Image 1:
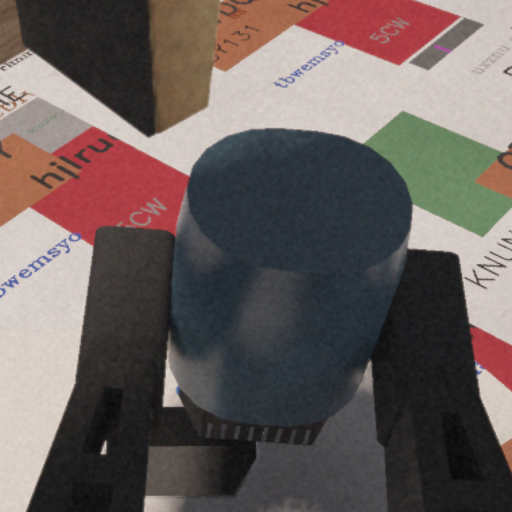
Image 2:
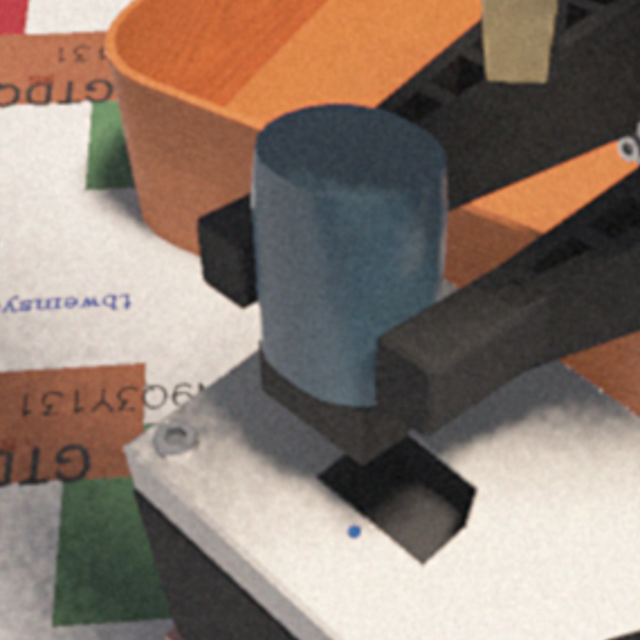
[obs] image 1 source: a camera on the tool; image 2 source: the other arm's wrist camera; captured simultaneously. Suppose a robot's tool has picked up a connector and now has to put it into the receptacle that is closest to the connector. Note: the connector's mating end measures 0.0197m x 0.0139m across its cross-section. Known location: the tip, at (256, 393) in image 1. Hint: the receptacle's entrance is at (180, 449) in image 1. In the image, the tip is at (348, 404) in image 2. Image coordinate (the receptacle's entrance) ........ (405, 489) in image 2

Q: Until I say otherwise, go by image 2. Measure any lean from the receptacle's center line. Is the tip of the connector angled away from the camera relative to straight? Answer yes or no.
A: no

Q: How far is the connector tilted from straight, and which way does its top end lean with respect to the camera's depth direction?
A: 11 degrees, top end away from the camera

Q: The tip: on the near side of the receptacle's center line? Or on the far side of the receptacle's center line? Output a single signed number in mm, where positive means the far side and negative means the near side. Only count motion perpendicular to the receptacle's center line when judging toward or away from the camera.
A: +7

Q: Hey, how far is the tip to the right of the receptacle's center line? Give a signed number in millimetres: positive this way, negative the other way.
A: -8

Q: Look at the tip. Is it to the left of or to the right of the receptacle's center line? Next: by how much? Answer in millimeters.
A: 8 mm left

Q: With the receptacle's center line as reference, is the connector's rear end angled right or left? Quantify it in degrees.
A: 1 deg right

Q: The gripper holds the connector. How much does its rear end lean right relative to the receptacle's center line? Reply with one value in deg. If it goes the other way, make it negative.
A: +1
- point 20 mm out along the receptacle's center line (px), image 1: (170, 351)
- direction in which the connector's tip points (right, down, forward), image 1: [-0.06, 0.62, 0.78]
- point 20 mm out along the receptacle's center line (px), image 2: (409, 401)
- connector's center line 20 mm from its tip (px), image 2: (349, 282)
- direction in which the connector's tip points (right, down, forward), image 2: [-0.01, 0.69, 0.72]
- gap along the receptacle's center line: 11 mm
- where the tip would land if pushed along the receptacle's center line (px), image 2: (349, 450)
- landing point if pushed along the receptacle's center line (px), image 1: (257, 443)
